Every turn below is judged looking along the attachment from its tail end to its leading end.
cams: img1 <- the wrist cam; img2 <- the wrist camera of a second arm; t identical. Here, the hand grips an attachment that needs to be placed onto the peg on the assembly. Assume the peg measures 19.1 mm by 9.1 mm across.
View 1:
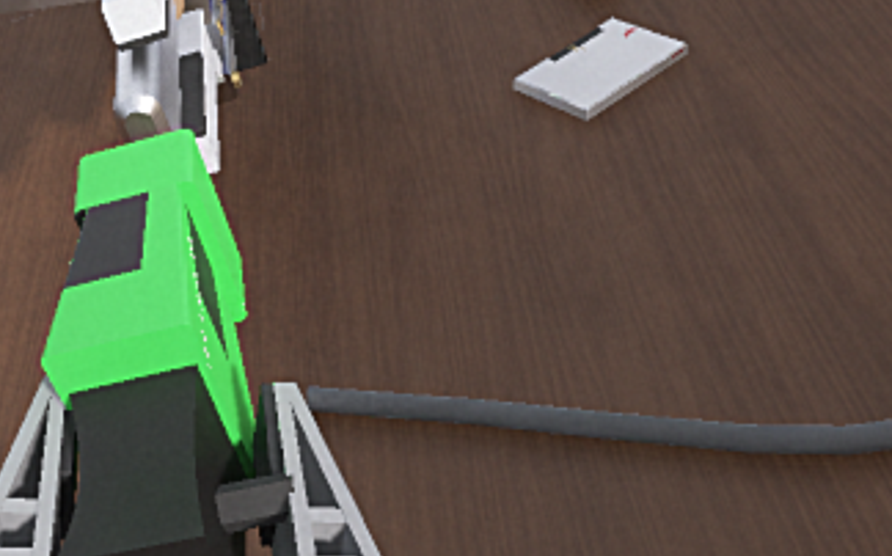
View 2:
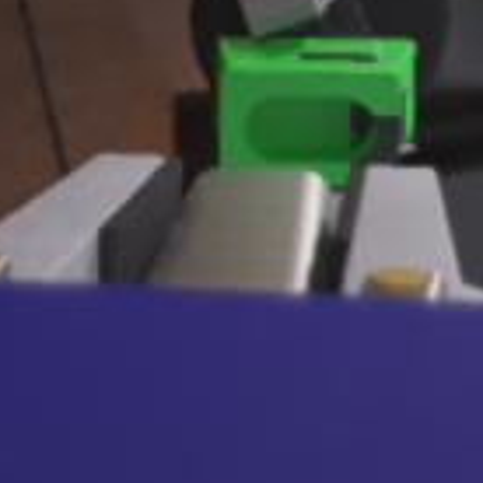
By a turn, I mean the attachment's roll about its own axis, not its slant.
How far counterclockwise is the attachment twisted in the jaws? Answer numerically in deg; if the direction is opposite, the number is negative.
+21
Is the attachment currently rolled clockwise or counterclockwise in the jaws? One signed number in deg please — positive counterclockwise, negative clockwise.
+21
